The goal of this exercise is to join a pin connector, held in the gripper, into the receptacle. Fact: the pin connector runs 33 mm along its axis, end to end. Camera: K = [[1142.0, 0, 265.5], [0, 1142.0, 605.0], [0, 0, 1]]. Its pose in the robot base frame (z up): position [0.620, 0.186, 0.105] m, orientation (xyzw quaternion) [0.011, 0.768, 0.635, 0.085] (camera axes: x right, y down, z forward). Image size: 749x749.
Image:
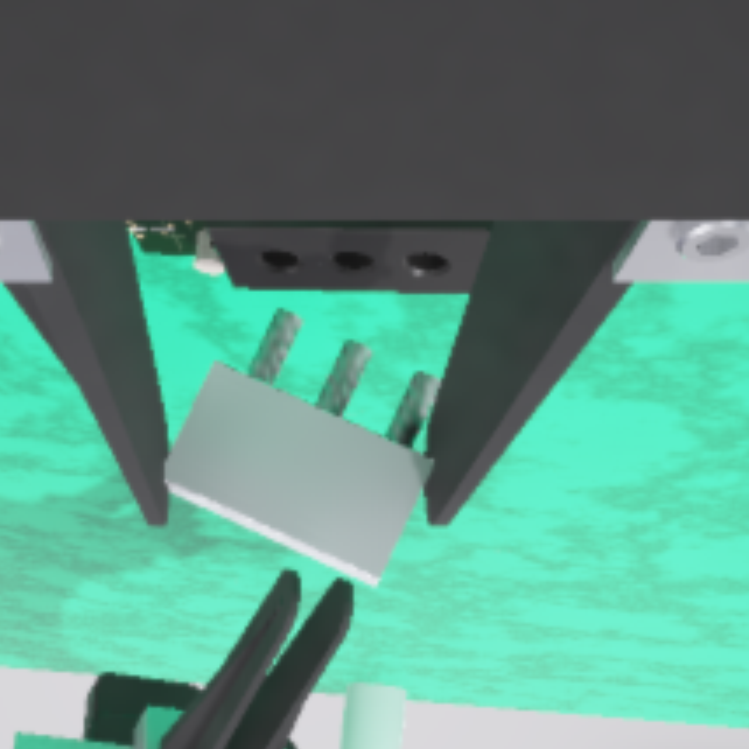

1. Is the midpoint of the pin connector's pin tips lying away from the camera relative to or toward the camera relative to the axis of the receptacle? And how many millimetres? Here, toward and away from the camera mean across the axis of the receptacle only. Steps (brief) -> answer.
Leading end at [358, 346], receptacle at [352, 263]
Gap along the axis ≈ 15.7 mm
Pushed straight in, it lands at [368, 254]
Its miss has a component of 10.3 px toward the camera
Scale that way ≈ 3.0 px/mm
Offset = 10.3 / 3.0 = 3.4 mm
Final answer: 3.4 mm toward

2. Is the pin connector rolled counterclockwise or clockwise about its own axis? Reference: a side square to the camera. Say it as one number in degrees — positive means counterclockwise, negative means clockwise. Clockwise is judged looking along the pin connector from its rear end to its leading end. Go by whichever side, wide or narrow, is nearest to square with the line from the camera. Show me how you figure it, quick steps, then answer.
Across its leading end, its midline runs from [277, 310] to [441, 383]
Square to the camera, that would run from [277, 307] to [439, 385]
So it's rolled about 6° counterclockwise
Final answer: 6

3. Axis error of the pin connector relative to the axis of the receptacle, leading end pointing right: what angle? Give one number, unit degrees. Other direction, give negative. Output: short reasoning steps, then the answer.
Leading end at [358, 346]
30 mm back along its center line: [277, 518]
If it were straight, that would be at [338, 530]
The difference has a component of 62.9 px left
At about 6.47 px/mm, that's 62.9 / 6.47 = 9.7 mm
Its rear end leans asin(9.7 / 30) = 19° that way, so its leading end points right
Final answer: 19

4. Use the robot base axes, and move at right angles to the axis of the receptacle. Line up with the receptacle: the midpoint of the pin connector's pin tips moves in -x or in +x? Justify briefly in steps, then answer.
Move right ≈ -2.5 mm, along [-1.00, 0.10, 0.00]
Move away from the camera ≈ 3.4 mm, along [0.10, 1.00, 0.00]
x: -2.5 × -1.0 + 3.4 × 0.1 = 2.8 mm
Final answer: +x

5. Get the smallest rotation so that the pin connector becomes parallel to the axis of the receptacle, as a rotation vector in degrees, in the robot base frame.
[5, -20, 0]

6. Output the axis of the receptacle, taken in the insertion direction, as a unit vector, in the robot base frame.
[0.00, 0.00, -1.00]

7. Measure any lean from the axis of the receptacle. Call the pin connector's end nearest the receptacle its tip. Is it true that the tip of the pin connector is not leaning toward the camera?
No

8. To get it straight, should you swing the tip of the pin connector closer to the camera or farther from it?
farther

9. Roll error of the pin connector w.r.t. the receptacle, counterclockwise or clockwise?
clockwise

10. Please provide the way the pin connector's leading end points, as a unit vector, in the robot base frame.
[-0.33, -0.09, -0.94]

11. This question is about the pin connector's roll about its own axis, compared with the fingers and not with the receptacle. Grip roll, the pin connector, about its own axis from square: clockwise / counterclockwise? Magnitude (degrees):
3° counterclockwise

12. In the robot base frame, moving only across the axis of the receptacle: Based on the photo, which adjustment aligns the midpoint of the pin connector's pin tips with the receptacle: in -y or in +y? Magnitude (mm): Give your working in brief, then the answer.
Move right ≈ -2.5 mm, along [-1.00, 0.10, 0.00]
Move away from the camera ≈ 3.4 mm, along [0.10, 1.00, 0.00]
y: -2.5 × 0.1 + 3.4 × 1.0 = 3.2 mm
Final answer: 3.2 mm +y
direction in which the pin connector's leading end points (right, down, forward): [0.43, -0.90, 0.04]
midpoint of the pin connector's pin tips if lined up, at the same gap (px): [342, 353]
